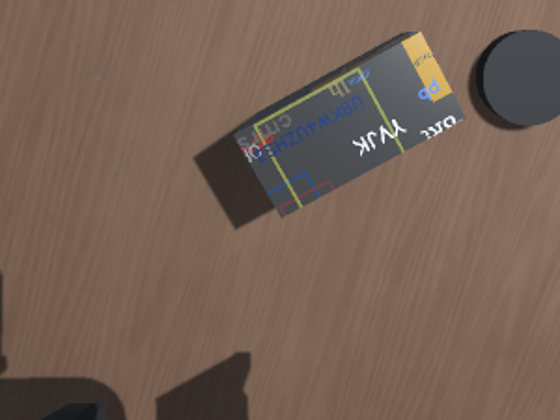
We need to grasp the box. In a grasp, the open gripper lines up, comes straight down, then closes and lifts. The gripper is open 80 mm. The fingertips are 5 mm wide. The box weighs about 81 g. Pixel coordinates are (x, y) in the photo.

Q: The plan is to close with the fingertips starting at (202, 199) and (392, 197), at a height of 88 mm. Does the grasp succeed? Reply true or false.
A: false
